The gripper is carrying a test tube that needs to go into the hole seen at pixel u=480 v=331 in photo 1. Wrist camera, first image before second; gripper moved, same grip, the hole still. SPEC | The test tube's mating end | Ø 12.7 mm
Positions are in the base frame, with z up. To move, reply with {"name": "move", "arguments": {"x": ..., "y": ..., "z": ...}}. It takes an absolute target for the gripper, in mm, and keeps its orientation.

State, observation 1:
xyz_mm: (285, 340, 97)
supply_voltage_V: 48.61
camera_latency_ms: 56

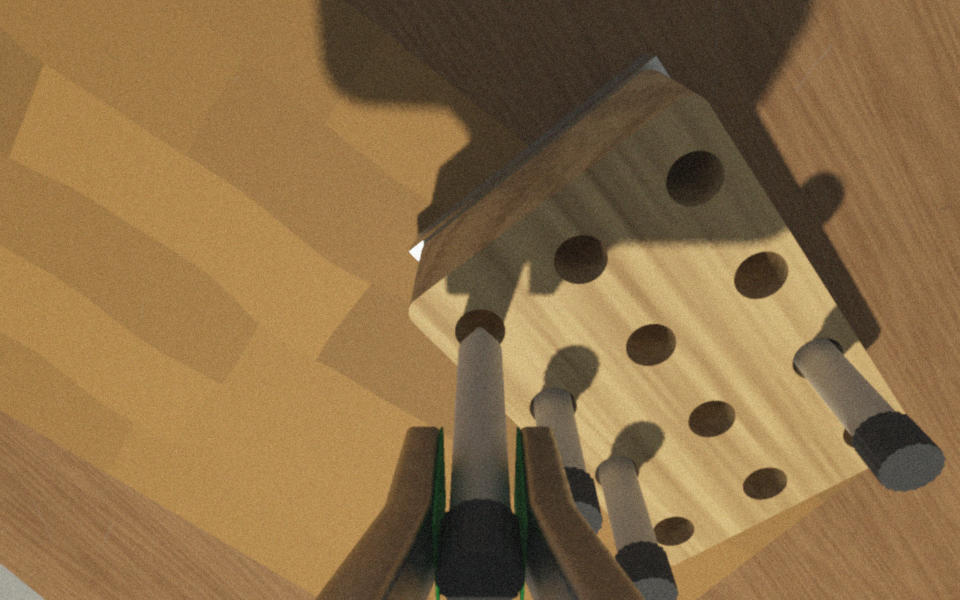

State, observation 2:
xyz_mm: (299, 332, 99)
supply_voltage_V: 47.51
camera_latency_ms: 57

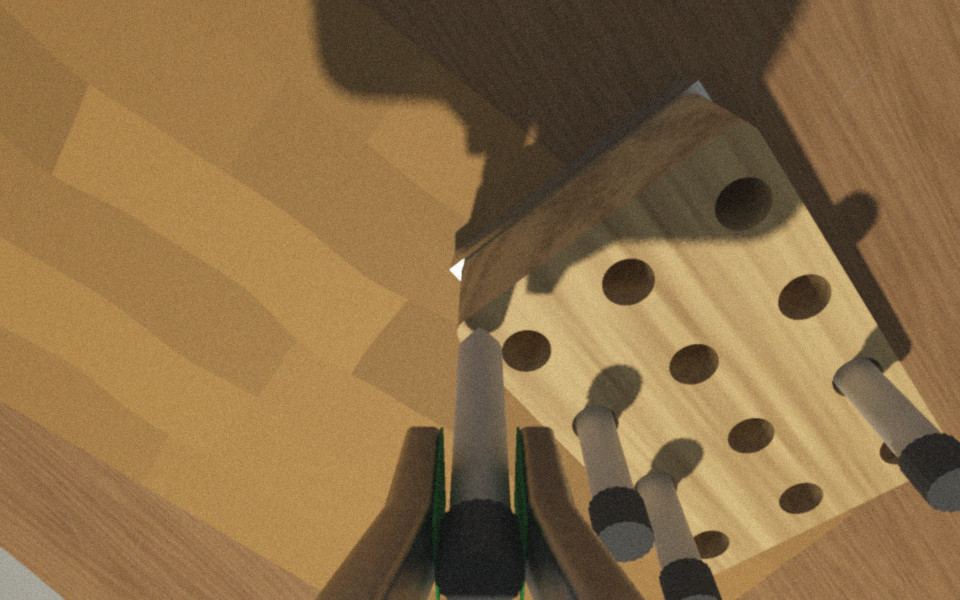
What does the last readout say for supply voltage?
47.51 V
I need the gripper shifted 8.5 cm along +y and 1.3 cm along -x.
{"name": "move", "arguments": {"x": 286, "y": 417, "z": 99}}
